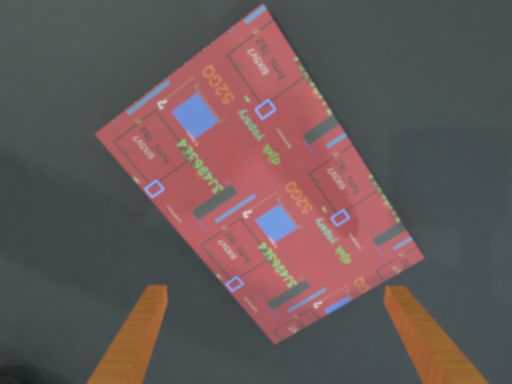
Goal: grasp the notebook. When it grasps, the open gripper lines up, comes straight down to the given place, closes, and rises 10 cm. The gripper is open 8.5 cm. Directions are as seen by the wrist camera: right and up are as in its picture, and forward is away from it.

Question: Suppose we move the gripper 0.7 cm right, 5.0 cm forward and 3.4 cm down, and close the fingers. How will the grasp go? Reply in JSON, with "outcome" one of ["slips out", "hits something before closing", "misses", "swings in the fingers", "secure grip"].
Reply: {"outcome": "slips out"}

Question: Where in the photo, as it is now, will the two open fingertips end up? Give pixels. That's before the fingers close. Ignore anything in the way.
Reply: [202, 333] and [366, 334]

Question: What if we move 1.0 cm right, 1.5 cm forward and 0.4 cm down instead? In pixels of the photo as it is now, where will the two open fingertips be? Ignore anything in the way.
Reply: [198, 292] and [397, 293]

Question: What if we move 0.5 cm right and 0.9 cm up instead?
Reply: [178, 271] and [396, 271]

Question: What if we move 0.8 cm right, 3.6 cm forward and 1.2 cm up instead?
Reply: [200, 247] and [375, 248]
